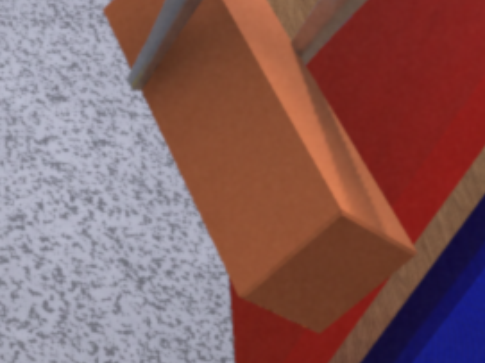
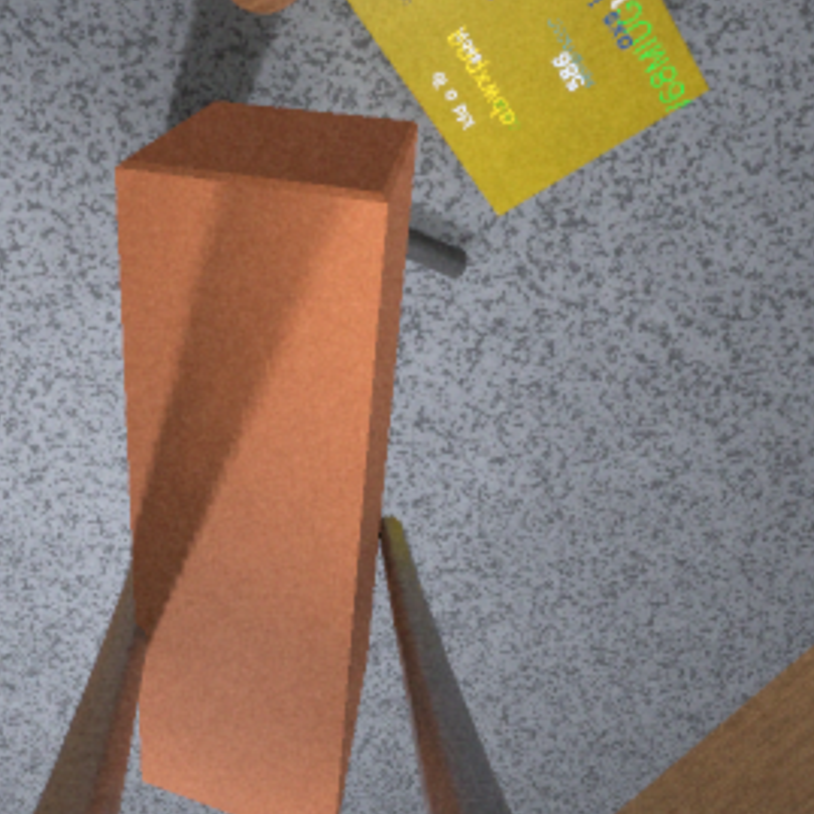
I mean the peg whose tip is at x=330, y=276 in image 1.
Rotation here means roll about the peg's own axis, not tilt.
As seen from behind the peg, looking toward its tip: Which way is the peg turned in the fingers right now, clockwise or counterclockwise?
counterclockwise

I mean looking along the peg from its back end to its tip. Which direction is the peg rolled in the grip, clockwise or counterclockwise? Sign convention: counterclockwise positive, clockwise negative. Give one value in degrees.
+17

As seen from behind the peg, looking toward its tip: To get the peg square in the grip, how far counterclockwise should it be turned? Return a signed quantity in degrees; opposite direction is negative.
-17
